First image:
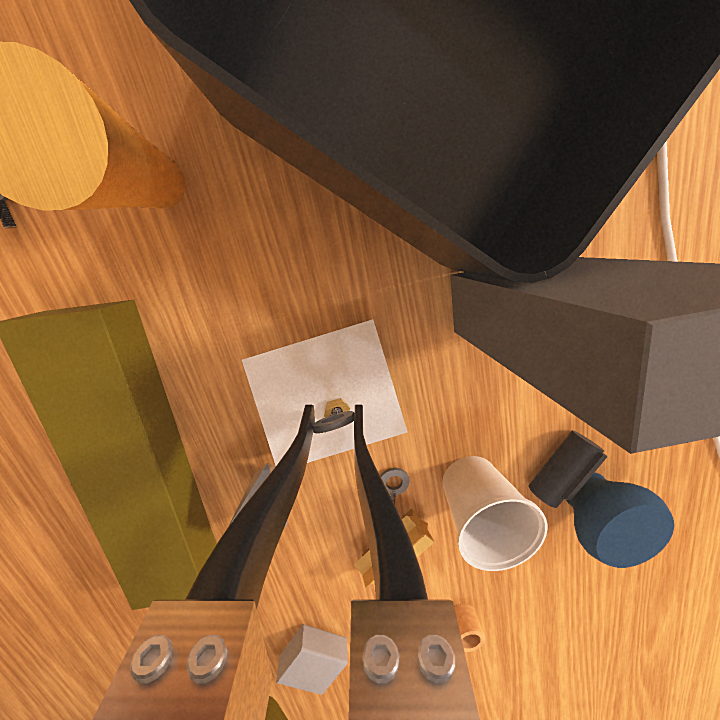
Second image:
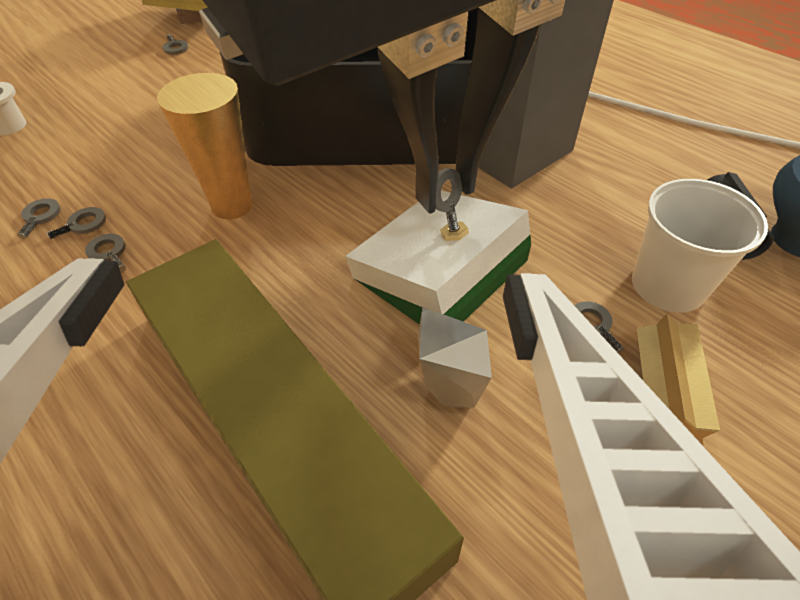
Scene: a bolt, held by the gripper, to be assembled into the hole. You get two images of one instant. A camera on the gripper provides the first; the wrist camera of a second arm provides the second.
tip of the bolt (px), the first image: (337, 412)
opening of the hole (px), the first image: (337, 412)
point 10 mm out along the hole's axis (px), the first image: (335, 417)
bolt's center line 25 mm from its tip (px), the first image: (332, 426)
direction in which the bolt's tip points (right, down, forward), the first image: [0.00, -0.04, 1.00]
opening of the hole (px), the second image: (453, 228)
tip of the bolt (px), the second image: (453, 228)
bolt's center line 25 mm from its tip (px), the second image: (442, 171)
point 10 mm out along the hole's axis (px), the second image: (449, 206)
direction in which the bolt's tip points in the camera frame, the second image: [0.22, 0.77, 0.60]
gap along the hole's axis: 0.1 mm
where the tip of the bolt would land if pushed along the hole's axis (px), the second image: (453, 228)
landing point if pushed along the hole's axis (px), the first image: (337, 412)

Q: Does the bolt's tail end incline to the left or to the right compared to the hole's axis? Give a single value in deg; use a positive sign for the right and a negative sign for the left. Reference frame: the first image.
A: 0

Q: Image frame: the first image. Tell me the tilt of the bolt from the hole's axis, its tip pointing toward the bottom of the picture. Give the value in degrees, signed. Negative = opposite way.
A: 0

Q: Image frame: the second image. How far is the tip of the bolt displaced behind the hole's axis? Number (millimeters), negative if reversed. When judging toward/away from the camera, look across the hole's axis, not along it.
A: 0.0
